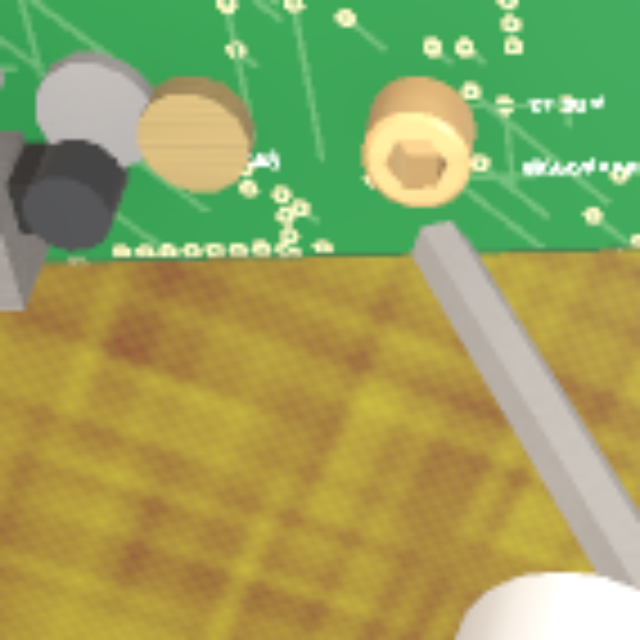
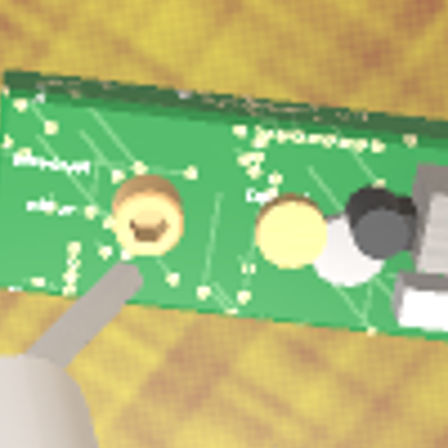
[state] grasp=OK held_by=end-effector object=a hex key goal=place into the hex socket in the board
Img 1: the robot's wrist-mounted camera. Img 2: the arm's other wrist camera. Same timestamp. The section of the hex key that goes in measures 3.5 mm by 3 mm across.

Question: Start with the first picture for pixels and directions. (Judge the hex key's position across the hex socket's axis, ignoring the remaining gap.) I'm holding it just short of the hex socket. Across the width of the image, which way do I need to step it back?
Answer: To the left.

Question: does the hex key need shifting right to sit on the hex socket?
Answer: no

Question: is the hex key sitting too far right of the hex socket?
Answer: yes

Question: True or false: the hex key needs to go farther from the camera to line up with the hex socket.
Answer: True

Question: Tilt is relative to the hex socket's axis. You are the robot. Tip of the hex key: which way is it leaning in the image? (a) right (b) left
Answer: b

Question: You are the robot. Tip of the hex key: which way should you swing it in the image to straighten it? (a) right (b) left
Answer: a
